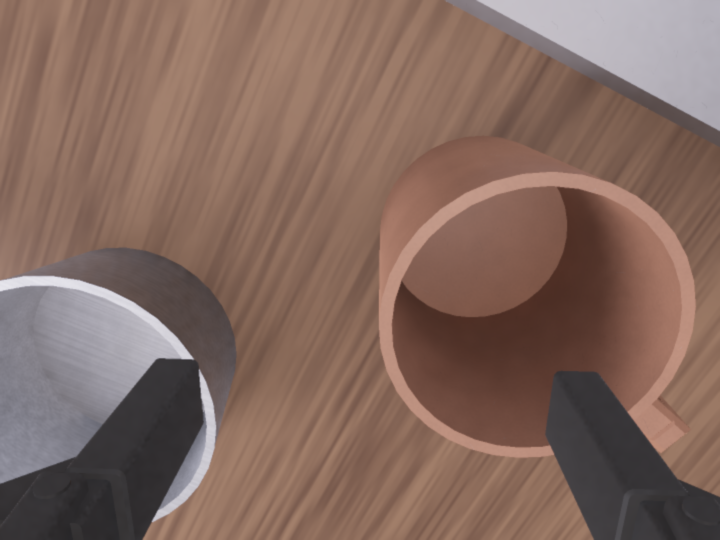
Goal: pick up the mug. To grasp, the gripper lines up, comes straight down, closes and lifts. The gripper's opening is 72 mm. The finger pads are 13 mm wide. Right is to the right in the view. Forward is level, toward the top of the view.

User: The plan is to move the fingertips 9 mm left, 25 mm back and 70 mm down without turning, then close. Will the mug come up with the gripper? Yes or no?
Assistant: Yes

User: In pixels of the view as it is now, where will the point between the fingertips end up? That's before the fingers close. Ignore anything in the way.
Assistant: (350, 351)
